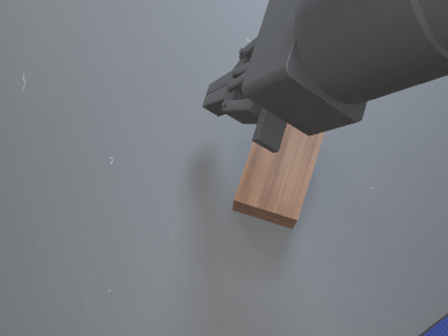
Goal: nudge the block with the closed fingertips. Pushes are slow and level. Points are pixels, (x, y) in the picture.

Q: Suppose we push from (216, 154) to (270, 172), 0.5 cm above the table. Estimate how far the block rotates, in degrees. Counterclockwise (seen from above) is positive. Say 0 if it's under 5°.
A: 0
